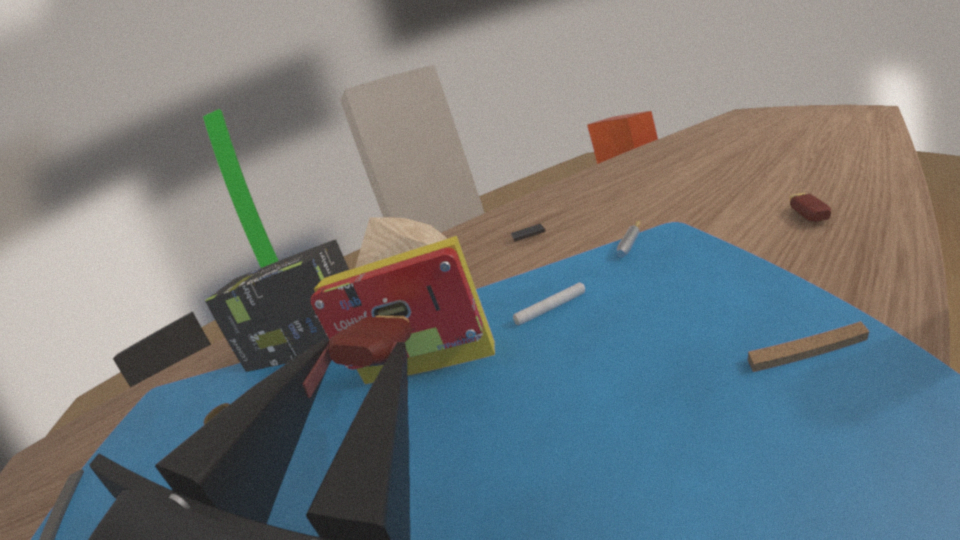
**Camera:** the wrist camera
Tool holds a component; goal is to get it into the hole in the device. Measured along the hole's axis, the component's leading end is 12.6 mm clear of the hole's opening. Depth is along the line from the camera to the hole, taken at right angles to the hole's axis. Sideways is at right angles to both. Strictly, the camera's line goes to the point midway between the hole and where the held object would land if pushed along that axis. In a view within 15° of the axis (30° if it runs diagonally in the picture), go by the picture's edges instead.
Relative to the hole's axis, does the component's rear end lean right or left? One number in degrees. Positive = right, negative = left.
-11
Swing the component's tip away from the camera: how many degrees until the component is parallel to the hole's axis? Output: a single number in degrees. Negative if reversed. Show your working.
Tip at [391, 324]
30 mm back along its center line: [365, 344]
If it were straight, that would be at [373, 363]
The difference has a component of 12.3 px toward the camera
At about 2.06 px/mm, that's 12.3 / 2.06 = 6.0 mm
Its rear end leans asin(6.0 / 30) = 12° that way, so its tip points away from the camera
So: -12
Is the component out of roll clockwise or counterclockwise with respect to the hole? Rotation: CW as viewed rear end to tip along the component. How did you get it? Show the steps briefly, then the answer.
Across its tip, its midline runs from [390, 316] to [391, 332]
Matched to the hole, that would run from [388, 316] to [394, 332]
So it's rolled about 16° clockwise
So: clockwise
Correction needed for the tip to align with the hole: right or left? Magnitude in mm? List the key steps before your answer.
Tip at [391, 324], hole at [390, 312]
Gap along the axis ≈ 12.6 mm
Pushed straight in, it lands at [397, 310]
Its miss has a component of 5.1 px right
Scale that way ≈ 2.11 px/mm
Offset = 5.1 / 2.11 = 2.4 mm
So: 2.4 mm left
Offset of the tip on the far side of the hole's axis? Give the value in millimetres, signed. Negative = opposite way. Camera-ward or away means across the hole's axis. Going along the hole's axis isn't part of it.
-2.3
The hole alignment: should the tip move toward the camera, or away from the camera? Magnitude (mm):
2.3 mm away
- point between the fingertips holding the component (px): [364, 347]
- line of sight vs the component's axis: 24°
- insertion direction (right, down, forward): [0.03, -0.35, 0.94]
